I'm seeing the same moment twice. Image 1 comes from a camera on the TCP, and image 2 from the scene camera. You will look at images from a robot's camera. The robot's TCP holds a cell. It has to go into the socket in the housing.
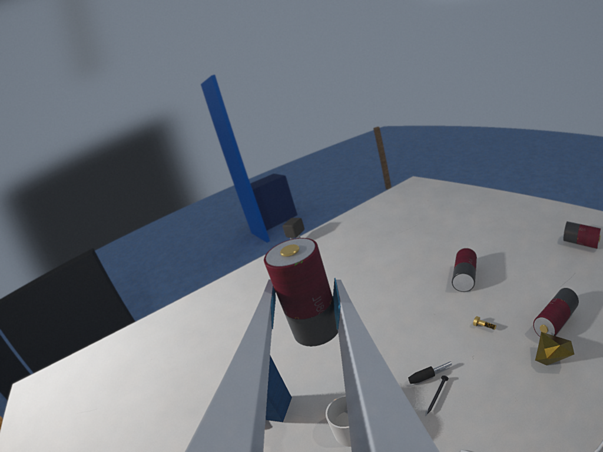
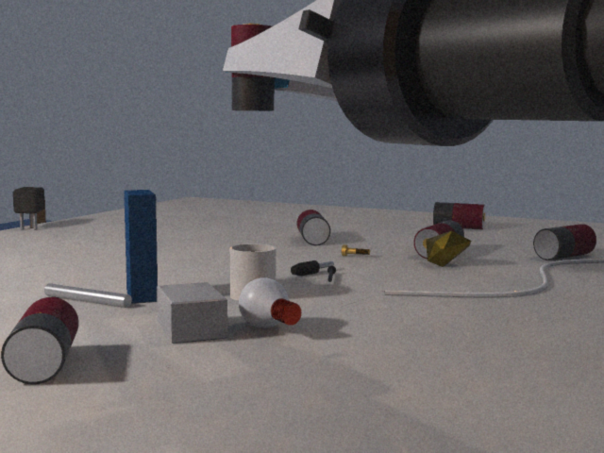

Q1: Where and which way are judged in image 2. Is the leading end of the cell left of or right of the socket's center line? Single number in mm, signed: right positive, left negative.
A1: 0.0
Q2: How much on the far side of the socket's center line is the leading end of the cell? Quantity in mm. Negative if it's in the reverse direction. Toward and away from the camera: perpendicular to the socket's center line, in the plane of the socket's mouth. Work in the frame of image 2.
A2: -0.1
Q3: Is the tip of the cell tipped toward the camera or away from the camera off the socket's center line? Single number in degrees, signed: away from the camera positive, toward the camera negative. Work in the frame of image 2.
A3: 1
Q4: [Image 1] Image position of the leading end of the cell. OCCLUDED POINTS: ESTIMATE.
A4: (316, 329)
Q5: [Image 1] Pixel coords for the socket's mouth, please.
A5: (345, 411)
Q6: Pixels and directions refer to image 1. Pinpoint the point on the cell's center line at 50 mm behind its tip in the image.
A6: (290, 251)
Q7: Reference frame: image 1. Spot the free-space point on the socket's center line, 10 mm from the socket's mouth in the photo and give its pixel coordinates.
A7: (343, 403)
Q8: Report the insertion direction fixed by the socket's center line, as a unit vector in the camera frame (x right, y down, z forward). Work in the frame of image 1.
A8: [0.27, 0.88, 0.39]
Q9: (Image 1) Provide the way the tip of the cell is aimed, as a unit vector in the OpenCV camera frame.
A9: [0.27, 0.88, 0.40]
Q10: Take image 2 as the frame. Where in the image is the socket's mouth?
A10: (253, 247)
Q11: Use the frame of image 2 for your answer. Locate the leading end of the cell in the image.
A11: (253, 110)
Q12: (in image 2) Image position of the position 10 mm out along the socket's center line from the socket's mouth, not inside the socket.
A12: (253, 232)
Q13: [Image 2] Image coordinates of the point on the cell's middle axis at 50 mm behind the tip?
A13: (253, 26)
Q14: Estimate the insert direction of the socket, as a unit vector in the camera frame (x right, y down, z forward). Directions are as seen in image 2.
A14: [-0.01, 0.99, 0.16]
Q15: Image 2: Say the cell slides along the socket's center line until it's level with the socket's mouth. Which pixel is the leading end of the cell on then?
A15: (253, 247)
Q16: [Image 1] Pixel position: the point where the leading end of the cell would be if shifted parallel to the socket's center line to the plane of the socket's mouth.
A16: (345, 411)
